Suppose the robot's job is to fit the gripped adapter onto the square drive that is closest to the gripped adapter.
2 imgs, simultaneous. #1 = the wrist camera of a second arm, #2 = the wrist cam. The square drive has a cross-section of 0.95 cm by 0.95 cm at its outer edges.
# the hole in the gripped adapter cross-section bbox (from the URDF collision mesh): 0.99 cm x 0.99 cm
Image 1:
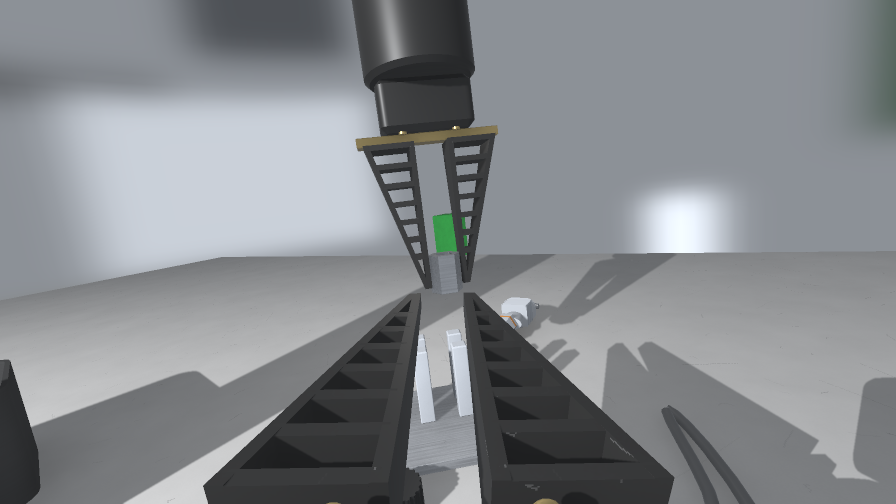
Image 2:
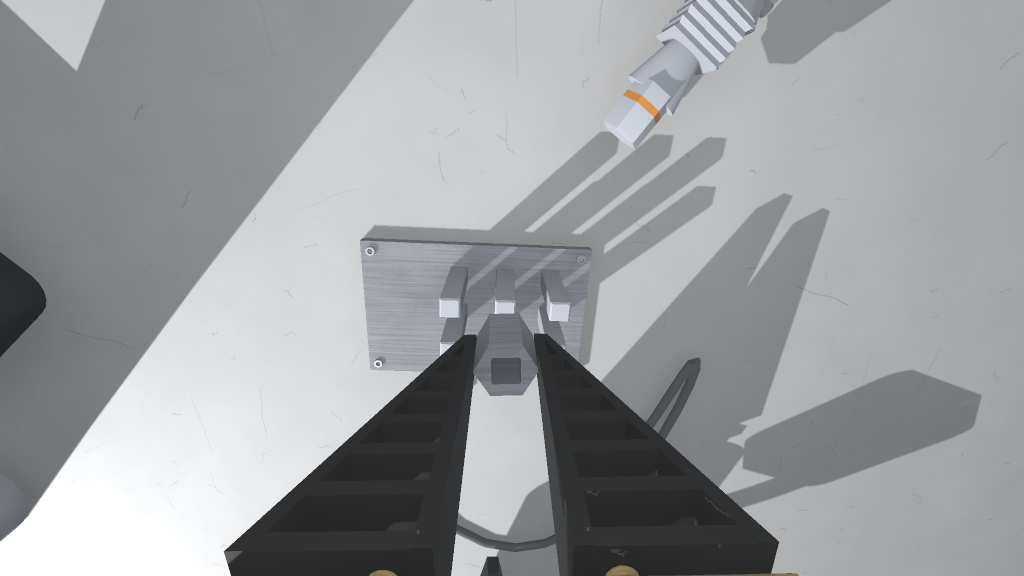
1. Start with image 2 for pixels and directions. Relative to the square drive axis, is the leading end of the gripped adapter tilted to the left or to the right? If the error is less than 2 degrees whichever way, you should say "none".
none
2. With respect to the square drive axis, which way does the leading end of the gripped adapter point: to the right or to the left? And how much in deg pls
Left, 1 degree
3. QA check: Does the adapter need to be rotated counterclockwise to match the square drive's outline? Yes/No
No
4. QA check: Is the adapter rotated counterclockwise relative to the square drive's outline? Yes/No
Yes
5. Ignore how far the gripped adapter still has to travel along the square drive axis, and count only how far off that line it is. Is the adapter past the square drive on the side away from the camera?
No
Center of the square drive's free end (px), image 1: (453, 331)
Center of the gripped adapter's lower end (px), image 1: (447, 290)
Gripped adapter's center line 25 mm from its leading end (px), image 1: (443, 254)
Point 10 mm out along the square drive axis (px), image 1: (451, 317)
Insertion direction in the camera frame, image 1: [0.11, 0.98, 0.15]
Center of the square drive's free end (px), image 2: (505, 310)
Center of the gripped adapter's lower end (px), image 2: (504, 335)
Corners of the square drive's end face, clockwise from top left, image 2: (496, 302), (514, 302), (513, 318), (496, 318)
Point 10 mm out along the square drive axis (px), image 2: (505, 319)
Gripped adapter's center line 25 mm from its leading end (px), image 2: (506, 369)
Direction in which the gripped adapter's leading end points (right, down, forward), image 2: [-0.03, -0.35, 0.94]
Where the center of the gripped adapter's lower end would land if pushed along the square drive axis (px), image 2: (504, 305)
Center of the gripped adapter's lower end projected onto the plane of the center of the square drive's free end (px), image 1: (452, 330)
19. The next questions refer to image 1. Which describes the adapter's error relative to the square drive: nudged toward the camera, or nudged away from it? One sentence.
It's nudged away from the camera.
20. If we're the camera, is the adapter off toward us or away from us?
away from us
